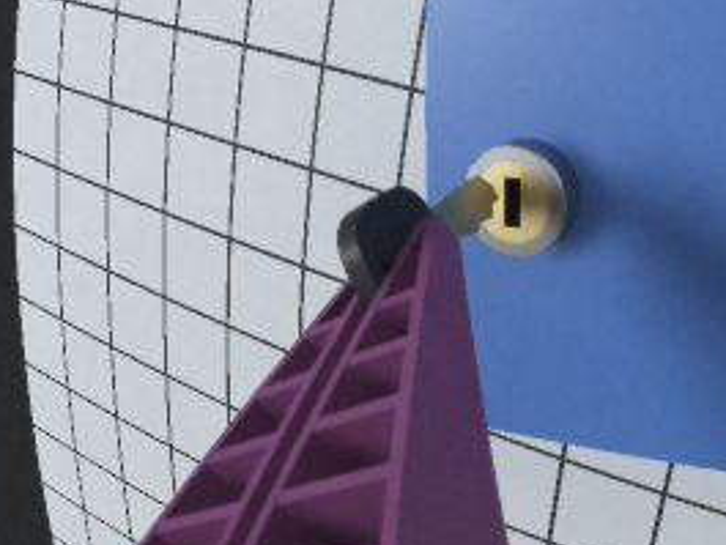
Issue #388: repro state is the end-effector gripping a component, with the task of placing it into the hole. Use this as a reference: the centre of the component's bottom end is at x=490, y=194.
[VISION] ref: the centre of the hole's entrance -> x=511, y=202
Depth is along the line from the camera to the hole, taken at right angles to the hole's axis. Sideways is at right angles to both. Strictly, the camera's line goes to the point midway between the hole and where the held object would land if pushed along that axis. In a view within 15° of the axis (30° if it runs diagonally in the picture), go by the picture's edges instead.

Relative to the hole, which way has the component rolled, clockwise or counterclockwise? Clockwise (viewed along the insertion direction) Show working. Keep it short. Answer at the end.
Across its leading end, its midline runs from x=486, y=187 to x=493, y=201
Matched to the hole, that would run from x=489, y=187 to x=490, y=201
So it's rolled about 26° counterclockwise
Answer: Counterclockwise
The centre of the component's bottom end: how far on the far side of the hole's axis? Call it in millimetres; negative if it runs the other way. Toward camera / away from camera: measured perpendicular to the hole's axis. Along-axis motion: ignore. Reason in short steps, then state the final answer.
Leading end at x=490, y=194, hole at x=511, y=202
Gap along the axis ≈ 3.3 mm
Pushed straight in, it lands at x=498, y=190
Its miss has a component of 6.9 px away from the camera
Scale that way ≈ 5.0 px/mm
Offset = 6.9 / 5.0 = 1.4 mm
Answer: +1.4
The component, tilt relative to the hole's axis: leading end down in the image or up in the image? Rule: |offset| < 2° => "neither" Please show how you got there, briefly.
Leading end at x=490, y=194
30 mm back along its center line: x=407, y=259
If it were straight, that would be at x=398, y=239
The difference has a component of 21.1 px down in the image
At about 6.97 px/mm, that's 21.1 / 6.97 = 3.0 mm
Its back end leans asin(3.0 / 30) = 6° that way, so its leading end points up in the image
Answer: Up
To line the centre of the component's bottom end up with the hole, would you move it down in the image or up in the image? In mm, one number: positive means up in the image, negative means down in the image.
-2.9
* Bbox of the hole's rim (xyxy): [503, 176, 520, 228]
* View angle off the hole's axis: 29°
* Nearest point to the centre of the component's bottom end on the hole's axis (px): x=503, y=206
